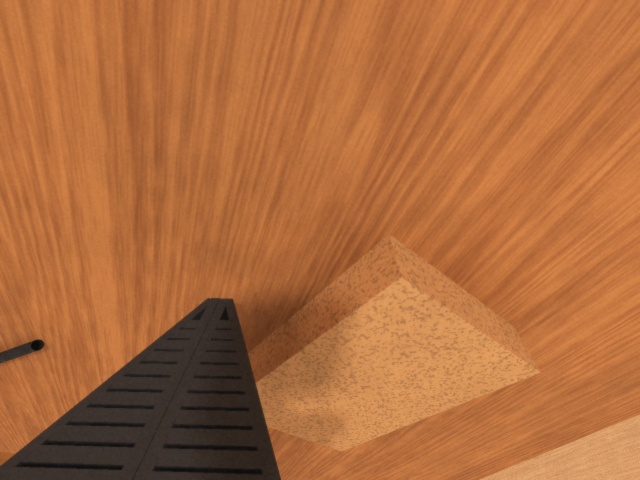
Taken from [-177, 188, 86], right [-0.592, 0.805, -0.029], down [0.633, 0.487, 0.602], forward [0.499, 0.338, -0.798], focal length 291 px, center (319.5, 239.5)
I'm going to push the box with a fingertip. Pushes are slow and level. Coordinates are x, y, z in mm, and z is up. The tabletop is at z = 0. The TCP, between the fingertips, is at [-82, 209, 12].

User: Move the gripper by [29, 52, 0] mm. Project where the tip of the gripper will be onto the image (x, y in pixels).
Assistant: [292, 379]

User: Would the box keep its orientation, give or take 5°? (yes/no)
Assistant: no
